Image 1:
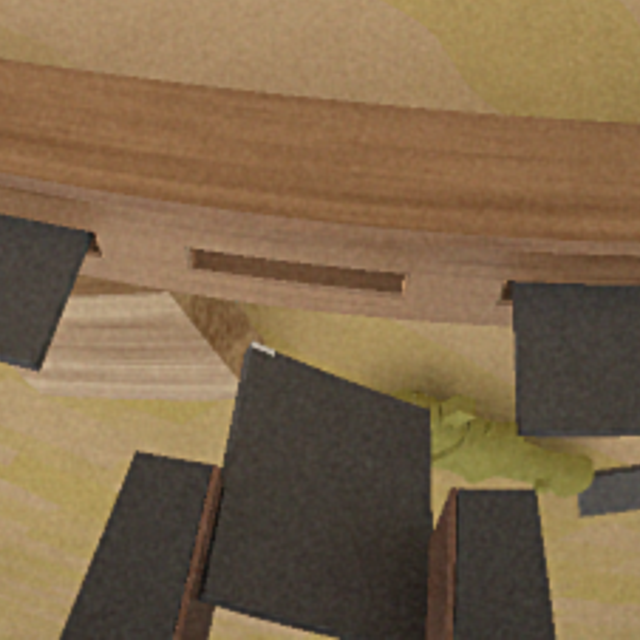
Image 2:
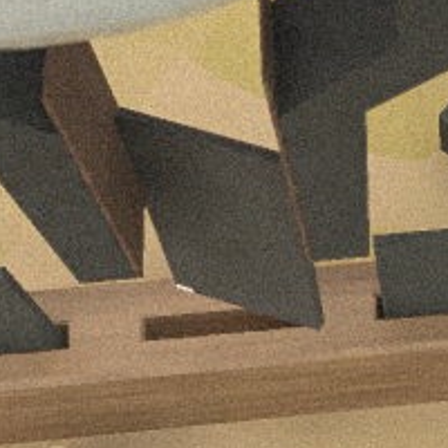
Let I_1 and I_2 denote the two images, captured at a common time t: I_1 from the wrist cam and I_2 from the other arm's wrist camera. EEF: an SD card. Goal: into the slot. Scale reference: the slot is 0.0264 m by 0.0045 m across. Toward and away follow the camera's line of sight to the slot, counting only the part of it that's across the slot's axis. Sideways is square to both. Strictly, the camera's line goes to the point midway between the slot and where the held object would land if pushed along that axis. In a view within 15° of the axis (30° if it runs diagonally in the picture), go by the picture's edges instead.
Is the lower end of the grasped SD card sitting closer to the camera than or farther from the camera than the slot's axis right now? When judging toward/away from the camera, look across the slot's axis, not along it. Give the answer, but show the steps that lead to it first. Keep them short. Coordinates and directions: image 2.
Image 2: leading end at [250, 304], slot at [223, 320]
Image 1: leading end at [340, 382], slot at [296, 275]
Let g be the gap along the axis, d the offset away from image 2's camera, and s the offset to the right in image 2
s ≈ 4.9 mm
In image 2 it looks 0.5 mm out along the axis: 0.54 g + 0.84 d - 0.02 s = 0.5
In image 1 it looks 11.9 mm out along the axis: 0.82 g - 0.53 d - 0.24 s = 11.9
Solving: g = 11.6 mm, d = -6.7 mm
So: closer
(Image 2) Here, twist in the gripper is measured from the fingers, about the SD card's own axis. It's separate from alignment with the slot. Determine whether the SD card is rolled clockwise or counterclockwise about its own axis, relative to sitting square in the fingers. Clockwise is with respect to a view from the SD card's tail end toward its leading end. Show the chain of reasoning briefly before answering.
Across its leading end, its midline runs from [180, 283] to [322, 327]
Square in the fingers, that would run from [170, 311] to [329, 298]
So it's rolled about 27° clockwise
So: clockwise
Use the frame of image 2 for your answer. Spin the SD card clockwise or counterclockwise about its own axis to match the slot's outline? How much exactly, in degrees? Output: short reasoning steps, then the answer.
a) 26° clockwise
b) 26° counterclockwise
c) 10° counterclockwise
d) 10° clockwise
Across its leading end, its midline runs from [180, 283] to [322, 327]
Matched to the slot, that would run from [170, 310] to [329, 299]
So it's rolled about 26° clockwise
So: b
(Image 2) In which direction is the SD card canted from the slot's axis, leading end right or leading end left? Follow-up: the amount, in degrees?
5° left
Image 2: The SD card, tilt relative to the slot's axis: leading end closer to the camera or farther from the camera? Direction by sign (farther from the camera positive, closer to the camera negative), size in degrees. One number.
-8
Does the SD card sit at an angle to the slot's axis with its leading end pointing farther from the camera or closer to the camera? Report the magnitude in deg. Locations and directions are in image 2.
8° closer
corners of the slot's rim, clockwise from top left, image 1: [189, 250], [405, 275], [401, 296], [191, 271]
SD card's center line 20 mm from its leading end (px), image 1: [328, 527]
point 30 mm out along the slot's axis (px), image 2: [168, 211]
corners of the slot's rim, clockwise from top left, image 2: [143, 316], [301, 301], [303, 325], [143, 339]
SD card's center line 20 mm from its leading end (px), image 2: [222, 207]
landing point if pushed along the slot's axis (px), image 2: [266, 341]
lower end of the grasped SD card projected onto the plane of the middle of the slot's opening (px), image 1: [350, 302]
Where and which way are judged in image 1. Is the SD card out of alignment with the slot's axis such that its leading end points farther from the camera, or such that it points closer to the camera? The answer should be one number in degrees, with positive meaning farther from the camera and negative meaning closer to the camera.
10
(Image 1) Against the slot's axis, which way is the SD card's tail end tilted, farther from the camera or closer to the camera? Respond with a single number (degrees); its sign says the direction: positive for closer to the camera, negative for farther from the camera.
10
